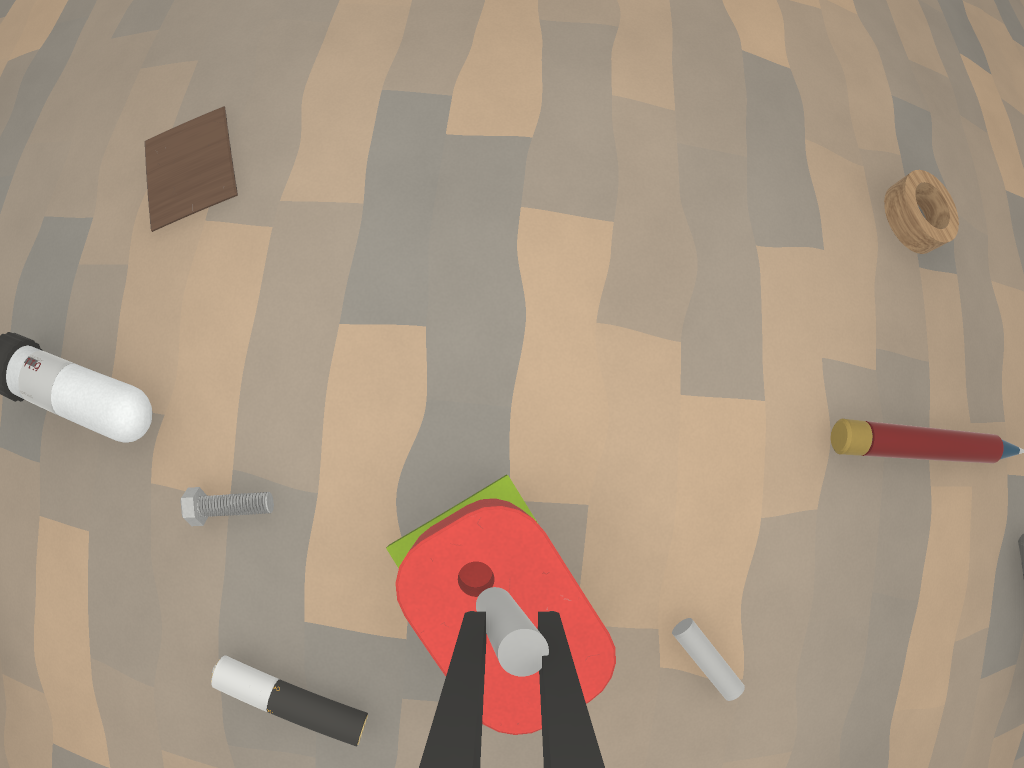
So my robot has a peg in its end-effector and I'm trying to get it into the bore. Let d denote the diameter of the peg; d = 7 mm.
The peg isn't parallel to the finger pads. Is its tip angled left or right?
Left

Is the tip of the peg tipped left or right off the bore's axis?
Left

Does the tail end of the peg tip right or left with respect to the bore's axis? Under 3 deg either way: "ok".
Right

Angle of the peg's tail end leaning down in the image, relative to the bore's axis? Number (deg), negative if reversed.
-1

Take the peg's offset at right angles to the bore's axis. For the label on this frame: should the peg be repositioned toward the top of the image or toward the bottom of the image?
Top

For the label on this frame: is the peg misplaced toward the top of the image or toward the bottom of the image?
Bottom

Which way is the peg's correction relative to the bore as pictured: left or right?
Left
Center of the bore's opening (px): (476, 579)
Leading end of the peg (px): (494, 605)
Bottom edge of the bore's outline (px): (476, 596)
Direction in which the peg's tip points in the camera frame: [-0.16, 0.16, 0.97]
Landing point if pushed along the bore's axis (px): (491, 591)
